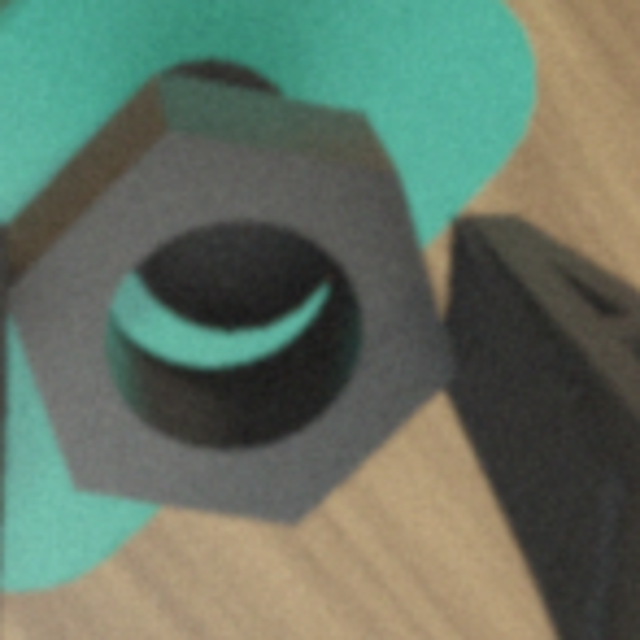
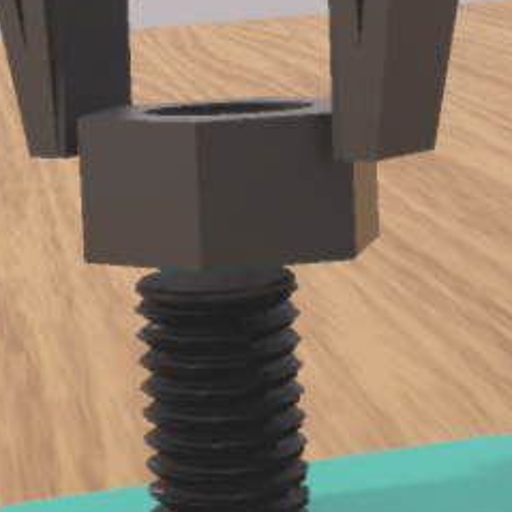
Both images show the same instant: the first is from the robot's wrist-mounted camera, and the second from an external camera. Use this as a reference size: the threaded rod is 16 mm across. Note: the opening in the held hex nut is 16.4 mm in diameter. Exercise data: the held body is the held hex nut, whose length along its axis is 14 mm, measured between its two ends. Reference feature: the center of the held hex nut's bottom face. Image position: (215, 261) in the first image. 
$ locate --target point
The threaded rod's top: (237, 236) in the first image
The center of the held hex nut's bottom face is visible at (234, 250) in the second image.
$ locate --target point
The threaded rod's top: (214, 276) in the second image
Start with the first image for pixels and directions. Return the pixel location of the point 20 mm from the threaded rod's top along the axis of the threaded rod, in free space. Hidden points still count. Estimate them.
(271, 337)
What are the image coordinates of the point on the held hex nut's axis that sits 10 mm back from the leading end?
(229, 316)
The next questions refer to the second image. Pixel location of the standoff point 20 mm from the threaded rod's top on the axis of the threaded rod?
(200, 67)
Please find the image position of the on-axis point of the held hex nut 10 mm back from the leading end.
(229, 146)
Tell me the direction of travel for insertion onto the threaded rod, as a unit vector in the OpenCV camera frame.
[0.07, 0.99, 0.15]
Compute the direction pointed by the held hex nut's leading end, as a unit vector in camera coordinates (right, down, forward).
[0.05, 0.99, 0.11]
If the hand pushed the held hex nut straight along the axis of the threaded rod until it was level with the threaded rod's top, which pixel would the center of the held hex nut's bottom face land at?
(235, 274)
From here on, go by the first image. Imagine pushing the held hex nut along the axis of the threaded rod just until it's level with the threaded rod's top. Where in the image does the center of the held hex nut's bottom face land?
(212, 250)
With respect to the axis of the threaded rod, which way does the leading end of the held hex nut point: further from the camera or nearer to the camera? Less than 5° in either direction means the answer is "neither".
neither
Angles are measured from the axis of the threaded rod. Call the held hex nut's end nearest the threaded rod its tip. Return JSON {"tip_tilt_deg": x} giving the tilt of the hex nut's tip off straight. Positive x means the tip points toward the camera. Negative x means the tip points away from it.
{"tip_tilt_deg": 2.5}
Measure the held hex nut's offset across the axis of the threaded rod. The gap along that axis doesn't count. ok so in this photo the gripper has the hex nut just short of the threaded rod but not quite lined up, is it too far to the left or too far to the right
too far to the left
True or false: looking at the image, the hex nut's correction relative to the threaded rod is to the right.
True
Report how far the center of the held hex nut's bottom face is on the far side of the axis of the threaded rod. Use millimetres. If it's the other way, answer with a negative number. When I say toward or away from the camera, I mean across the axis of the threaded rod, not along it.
0.5
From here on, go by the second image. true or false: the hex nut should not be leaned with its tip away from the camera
false
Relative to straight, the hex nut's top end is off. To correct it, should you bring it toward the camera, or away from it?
toward
